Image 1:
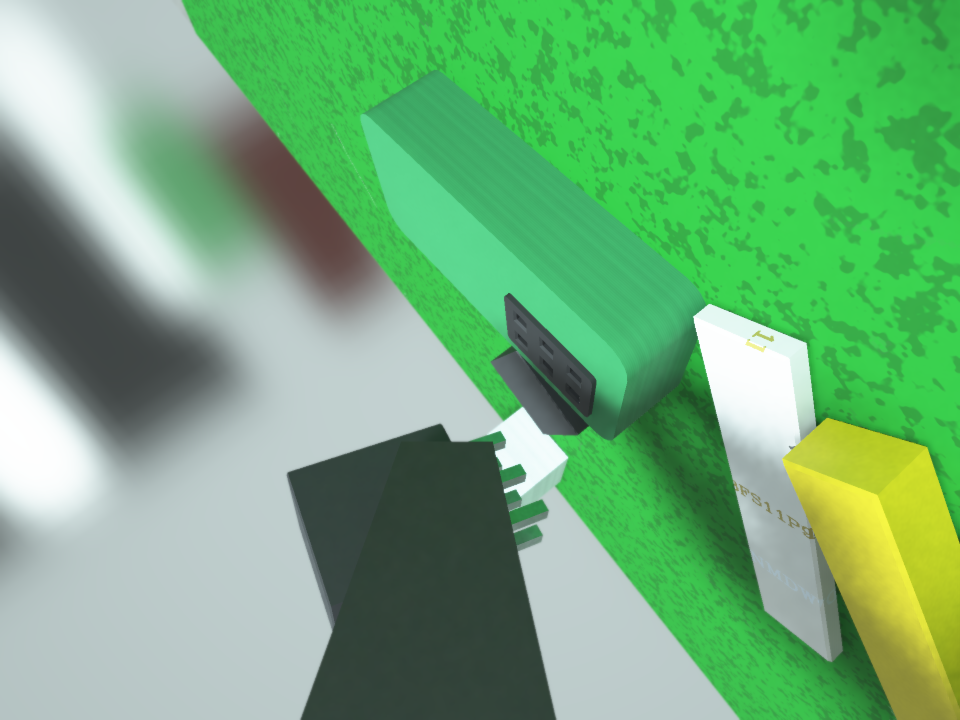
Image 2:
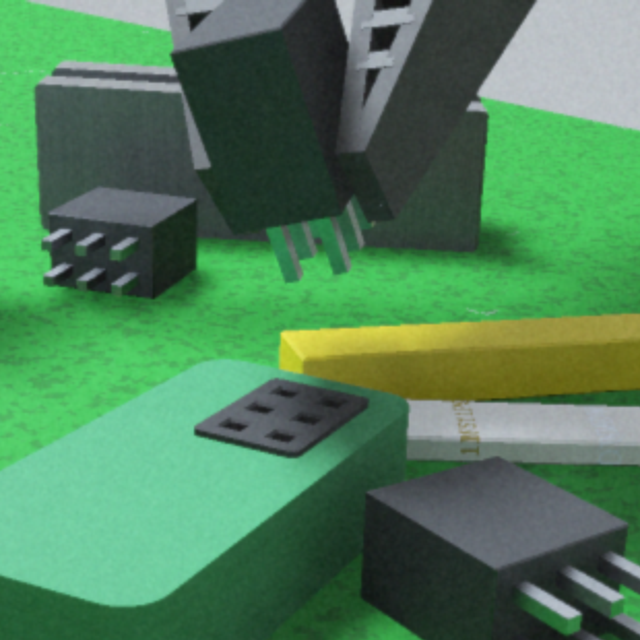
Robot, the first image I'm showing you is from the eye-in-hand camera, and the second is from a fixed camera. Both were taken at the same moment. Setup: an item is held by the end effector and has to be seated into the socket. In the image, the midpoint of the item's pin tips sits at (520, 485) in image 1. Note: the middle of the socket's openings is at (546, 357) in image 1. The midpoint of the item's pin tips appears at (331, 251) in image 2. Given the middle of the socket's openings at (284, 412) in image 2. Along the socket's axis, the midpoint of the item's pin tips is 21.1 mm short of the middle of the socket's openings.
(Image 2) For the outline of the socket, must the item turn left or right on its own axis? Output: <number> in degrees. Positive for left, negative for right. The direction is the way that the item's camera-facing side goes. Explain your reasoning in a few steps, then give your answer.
Across its tip, its midline runs from (301, 257) to (362, 246)
Matched to the socket, that would run from (303, 254) to (360, 249)
So it's rolled about 11° right
So: 11
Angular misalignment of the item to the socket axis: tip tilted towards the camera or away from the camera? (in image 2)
away
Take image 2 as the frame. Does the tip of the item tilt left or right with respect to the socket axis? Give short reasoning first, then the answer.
Tip at (331, 251)
30 mm back along its center line: (269, 67)
If it were straight, that would be at (339, 54)
The difference has a component of 69.4 px left
At about 6.83 px/mm, that's 69.4 / 6.83 = 10.2 mm
Its rear end leans asin(10.2 / 30) = 20° that way, so its tip points right
So: right
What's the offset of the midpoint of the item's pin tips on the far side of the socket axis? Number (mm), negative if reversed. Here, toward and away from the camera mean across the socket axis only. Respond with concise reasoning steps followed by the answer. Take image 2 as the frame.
Image 2: tip at (331, 251), socket at (284, 412)
Image 1: tip at (520, 485), socket at (546, 357)
Let g be the gap along the axis, d the offset away from image 2's camera, and s the offset to the right in image 2
s ≈ 6.5 mm
In image 2 it looks 25.5 mm out along the axis: 0.93 g + 0.37 d - 0.01 s = 25.5
In image 1 it looks 15.5 mm across the axis (down is positive): 0.67 d + 0.75 s = 15.5
Solving: g = 21.2 mm, d = 15.9 mm
So: 15.9
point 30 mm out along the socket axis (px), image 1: (426, 449)
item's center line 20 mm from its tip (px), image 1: (417, 523)
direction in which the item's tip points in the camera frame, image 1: [0.90, -0.26, 0.33]
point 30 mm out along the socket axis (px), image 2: (289, 219)
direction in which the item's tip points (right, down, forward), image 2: [0.26, 0.81, 0.52]
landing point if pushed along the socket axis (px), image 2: (326, 377)
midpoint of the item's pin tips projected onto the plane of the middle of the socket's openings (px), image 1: (606, 415)
